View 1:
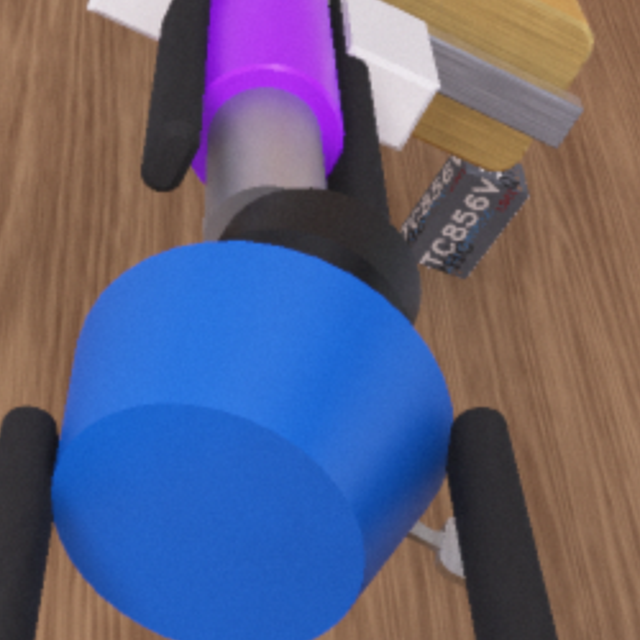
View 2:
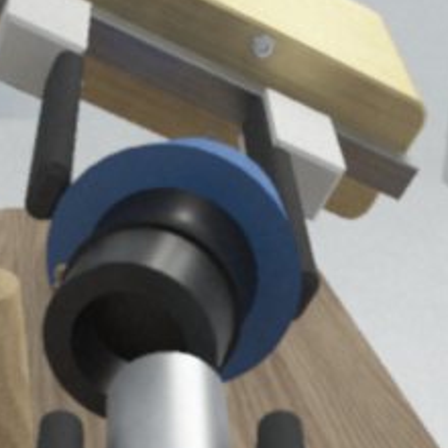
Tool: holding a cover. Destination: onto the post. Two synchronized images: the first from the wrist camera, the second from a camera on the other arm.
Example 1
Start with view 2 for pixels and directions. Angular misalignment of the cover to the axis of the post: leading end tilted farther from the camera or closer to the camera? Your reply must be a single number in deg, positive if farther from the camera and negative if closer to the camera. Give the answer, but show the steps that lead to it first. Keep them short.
Leading end at [128, 348]
30 mm back along its center line: [174, 265]
If it were straight, that would be at [129, 242]
The difference has a component of 20.1 px farther from the camera
At about 5.6 px/mm, that's 20.1 / 5.6 = 3.6 mm
Its rear end leans asin(3.6 / 30) = 7° that way, so its leading end points closer to the camera
Answer: -7
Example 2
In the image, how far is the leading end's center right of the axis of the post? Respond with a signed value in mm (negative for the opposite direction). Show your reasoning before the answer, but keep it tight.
Leading end at [128, 348], post at [166, 402]
Gap along the axis ≈ 9.2 mm
Pushed straight on, it lands at [127, 387]
Its miss has a component of 38.8 px left
Scale that way ≈ 7.55 px/mm
Offset = 38.8 / 7.55 = 5.1 mm
Answer: -5.1
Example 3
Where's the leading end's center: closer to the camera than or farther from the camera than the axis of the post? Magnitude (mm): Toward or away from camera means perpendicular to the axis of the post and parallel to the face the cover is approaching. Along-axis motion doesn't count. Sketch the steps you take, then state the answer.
View 2: leading end at [128, 348], post at [166, 402]
View 1: leading end at [316, 282], post at [267, 243]
Let g be the gap along the axis, d the offset away from view 2's camera, and s the offset to the right in view 2
s ≈ -5.1 mm
In view 2 it looks 7.7 mm out along the axis: 0.59 g - 0.81 d - 0.02 s = 7.7
In view 1 it looks 4.8 mm out along the axis: 0.5 g + 0.76 d - 0.4 s = 4.8
Solving: g = 9.4 mm, d = -2.5 mm
Answer: Closer, 2.5 mm
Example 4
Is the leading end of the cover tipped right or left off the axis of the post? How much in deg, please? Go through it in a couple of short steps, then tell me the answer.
Leading end at [128, 348]
30 mm back along its center line: [174, 265]
If it were straight, that would be at [129, 242]
The difference has a component of 45.0 px right
At about 6.29 px/mm, that's 45.0 / 6.29 = 7.2 mm
Its rear end leans asin(7.2 / 30) = 14° that way, so its leading end points left
Answer: Left, 14°
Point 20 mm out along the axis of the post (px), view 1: [269, 333]
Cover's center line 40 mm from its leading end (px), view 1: [223, 492]
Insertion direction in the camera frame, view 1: [0.01, -0.63, 0.78]
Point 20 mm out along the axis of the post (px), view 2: [164, 321]
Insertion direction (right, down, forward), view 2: [0.01, 0.64, -0.77]
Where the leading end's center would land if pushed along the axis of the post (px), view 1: [313, 242]
